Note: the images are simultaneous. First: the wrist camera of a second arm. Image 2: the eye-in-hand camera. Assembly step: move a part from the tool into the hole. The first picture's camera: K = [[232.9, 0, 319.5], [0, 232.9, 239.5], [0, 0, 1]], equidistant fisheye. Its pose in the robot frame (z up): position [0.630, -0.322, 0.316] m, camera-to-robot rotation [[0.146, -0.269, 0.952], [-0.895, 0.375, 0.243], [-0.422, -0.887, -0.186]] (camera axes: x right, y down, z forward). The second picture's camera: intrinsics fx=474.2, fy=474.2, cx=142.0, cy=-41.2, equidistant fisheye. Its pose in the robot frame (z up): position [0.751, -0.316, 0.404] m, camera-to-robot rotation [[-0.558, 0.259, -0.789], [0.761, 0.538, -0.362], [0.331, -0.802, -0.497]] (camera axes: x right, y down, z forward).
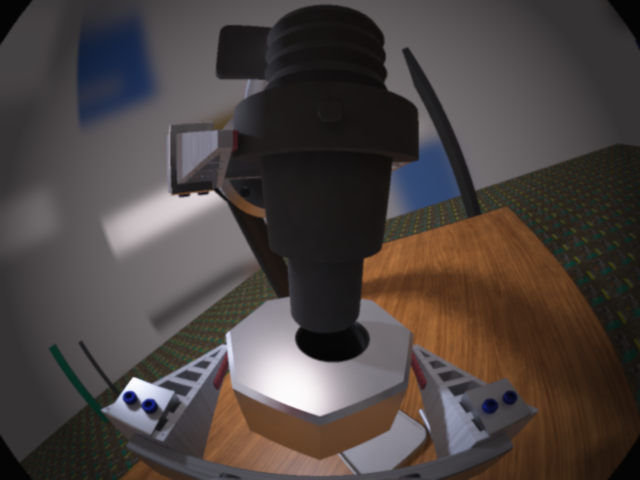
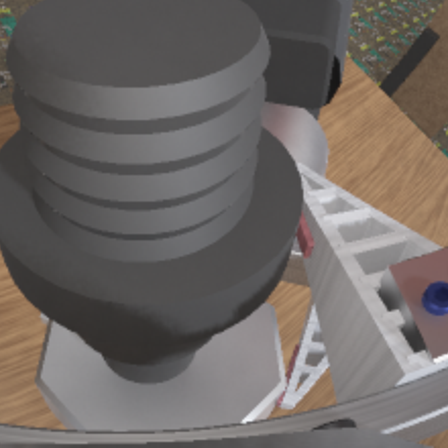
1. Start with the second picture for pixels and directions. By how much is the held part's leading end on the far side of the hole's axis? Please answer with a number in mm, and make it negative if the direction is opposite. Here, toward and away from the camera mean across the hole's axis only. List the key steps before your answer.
The second picture: leading end at (148, 346), hole at (147, 340)
The first picture: leading end at (325, 313), hole at (332, 336)
Let g be the gap along the axis, d the offset away from the second picture's camera, and s the offset to the right in the second picture
s ≈ 0.2 mm
In the second picture it looks -1.6 mm out along the axis: 0.45 g + 0.89 d = -1.6
In the first picture it looks 8.5 mm out along the axis: 0.77 g - 0.54 d - 0.33 s = 8.5
Solving: g = 7.3 mm, d = -5.5 mm
Answer: -5.5

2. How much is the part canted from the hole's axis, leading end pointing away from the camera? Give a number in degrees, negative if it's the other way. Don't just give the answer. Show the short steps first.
Leading end at (148, 346)
50 mm back along its center line: (144, 236)
If it were straight, that would be at (144, 236)
The difference has a component of 0.0 px toward the camera
At about 3.81 px/mm, that's 0.0 / 3.81 = 0.0 mm
Its tail end leans asin(0.0 / 50) = 0° that way
Answer: 0
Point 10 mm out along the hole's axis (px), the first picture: (333, 314)
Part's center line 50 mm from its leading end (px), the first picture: (326, 168)
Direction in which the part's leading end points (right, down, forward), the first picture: [0.00, 0.96, 0.27]
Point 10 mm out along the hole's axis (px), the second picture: (147, 325)
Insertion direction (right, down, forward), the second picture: [0.03, 0.95, 0.30]
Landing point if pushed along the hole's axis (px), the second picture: (149, 356)
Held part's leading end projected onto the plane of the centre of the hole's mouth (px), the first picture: (324, 328)

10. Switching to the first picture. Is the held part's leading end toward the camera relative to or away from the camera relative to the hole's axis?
Away

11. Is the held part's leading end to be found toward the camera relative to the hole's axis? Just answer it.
No

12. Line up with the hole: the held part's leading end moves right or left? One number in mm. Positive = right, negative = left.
2.8
